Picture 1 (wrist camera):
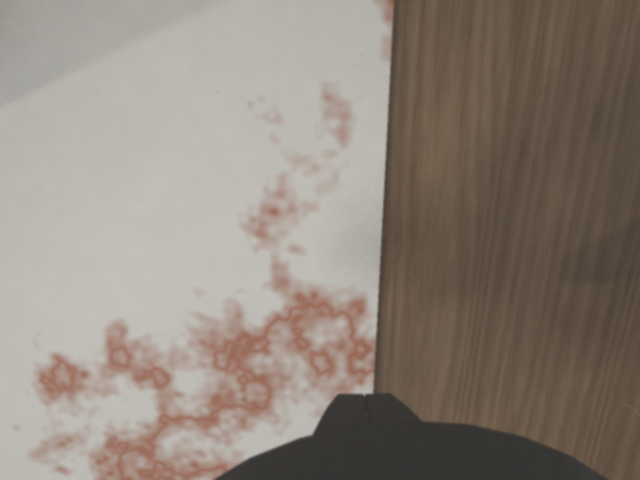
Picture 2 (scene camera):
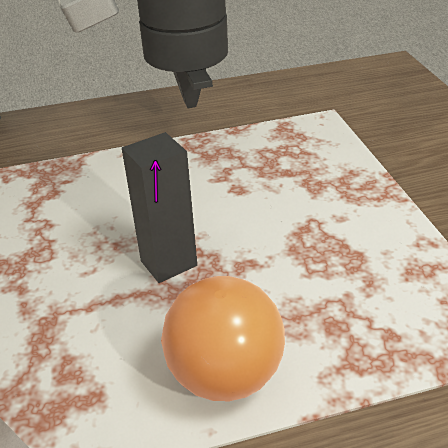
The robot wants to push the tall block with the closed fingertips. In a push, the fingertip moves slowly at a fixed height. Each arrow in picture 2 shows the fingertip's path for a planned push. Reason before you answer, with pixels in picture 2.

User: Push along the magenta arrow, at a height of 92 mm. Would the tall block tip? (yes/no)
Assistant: Center of mass: (162, 210)
Path: (156, 201) to (155, 161)
The push is 92 mm up, and the edge of the base is 17 mm past the center of mass.
Tipping takes table friction over about 0.2, and most tables have more.
Answer: yes
